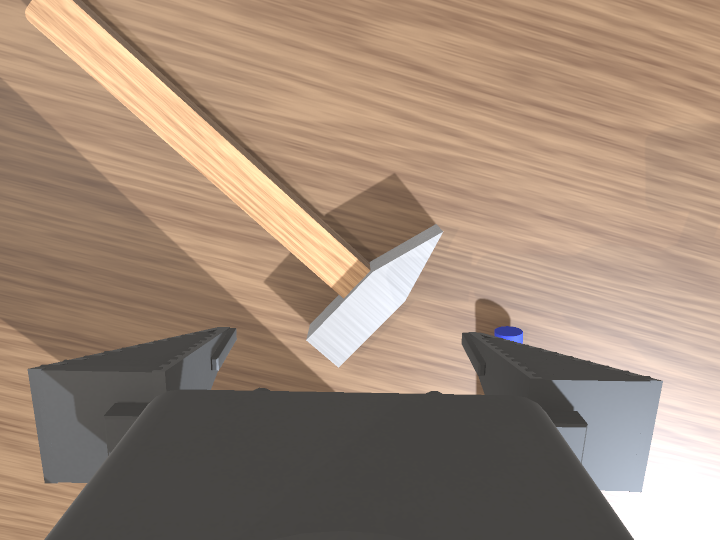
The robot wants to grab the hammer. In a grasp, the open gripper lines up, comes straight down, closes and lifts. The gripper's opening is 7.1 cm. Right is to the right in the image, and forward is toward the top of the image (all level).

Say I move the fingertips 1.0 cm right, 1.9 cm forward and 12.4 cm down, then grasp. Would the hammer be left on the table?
Yes
